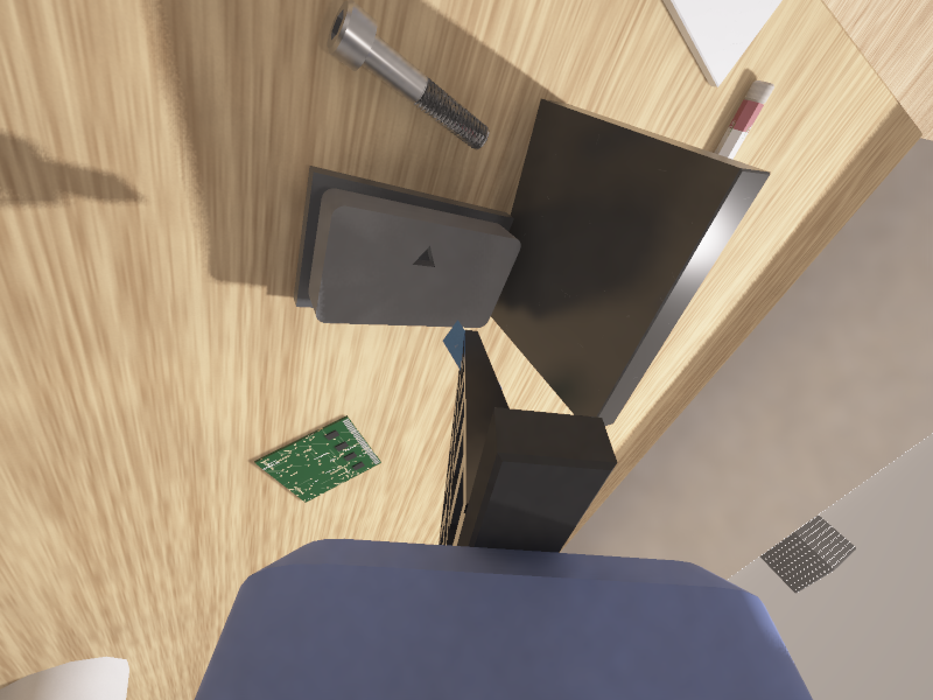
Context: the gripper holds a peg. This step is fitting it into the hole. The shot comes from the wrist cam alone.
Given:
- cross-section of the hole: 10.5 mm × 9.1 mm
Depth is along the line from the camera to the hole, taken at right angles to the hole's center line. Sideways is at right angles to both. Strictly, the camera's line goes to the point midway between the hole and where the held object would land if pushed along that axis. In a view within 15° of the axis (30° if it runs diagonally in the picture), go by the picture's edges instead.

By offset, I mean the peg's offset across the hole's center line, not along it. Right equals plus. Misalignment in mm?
-7.5 mm
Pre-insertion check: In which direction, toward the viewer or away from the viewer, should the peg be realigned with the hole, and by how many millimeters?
Toward the viewer, 3.1 mm
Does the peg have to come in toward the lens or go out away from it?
in
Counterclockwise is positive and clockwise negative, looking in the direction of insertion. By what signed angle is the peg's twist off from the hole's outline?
+13.0°
